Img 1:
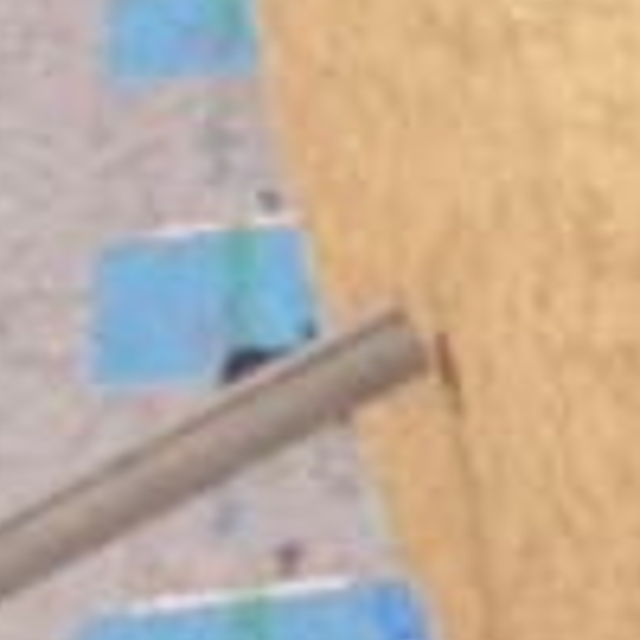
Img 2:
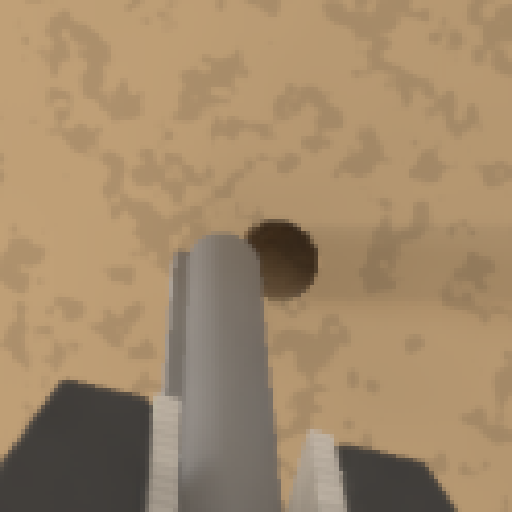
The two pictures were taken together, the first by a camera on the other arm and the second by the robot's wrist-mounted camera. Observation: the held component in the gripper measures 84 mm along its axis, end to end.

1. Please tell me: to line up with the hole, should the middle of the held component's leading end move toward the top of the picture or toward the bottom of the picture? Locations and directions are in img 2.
up

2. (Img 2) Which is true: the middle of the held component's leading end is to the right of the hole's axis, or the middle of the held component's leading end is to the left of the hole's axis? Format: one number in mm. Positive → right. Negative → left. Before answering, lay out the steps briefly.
Tip at [222, 268], hole at [277, 260]
Gap along the axis ≈ 2.8 mm
Pushed straight in, it lands at [229, 264]
Its miss has a component of 48.7 px left
Scale that way ≈ 9.0 px/mm
Offset = 48.7 / 9.0 = 5.4 mm
Answer: -5.4

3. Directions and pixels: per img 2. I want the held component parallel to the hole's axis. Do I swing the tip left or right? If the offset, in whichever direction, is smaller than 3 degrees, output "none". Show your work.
Tip at [222, 268]
50 mm back along its center line: [225, 420]
If it were straight, that would be at [59, 384]
The difference has a component of 158.5 px right
At about 11.43 px/mm, that's 158.5 / 11.43 = 13.9 mm
Its back end leans asin(13.9 / 50) = 16° that way, so its tip points left
Answer: right

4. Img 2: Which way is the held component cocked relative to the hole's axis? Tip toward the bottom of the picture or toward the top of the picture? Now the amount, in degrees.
3 degrees up

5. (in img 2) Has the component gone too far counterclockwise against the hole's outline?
No
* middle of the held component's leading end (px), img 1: [416, 335]
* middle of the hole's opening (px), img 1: [449, 376]
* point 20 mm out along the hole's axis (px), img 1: [280, 420]
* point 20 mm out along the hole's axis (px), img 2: [227, 299]
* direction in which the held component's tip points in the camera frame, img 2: [0.00, -0.18, 0.98]
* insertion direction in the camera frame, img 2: [0.28, -0.12, 0.95]
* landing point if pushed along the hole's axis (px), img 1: [439, 329]

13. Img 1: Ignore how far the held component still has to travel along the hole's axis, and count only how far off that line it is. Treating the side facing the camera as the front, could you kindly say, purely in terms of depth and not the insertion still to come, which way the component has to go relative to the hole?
Toward the back
